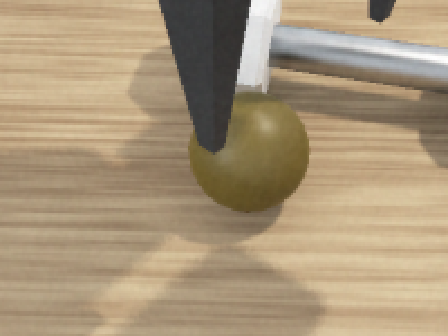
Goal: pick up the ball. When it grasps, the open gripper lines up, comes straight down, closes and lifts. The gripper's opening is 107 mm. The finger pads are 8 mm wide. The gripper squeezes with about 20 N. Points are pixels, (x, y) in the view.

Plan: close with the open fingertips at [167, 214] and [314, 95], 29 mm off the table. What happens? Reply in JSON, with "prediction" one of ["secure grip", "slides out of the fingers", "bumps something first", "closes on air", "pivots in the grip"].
{"prediction": "secure grip"}
